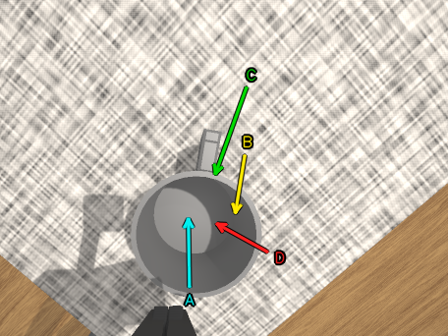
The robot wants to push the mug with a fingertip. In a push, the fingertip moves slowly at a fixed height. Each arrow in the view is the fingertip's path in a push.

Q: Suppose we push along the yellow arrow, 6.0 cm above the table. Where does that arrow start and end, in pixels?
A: From (244, 155) to (235, 212)

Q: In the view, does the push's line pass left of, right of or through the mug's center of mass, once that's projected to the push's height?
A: Right of it

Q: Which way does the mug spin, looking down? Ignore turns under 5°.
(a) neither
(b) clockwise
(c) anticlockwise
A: b
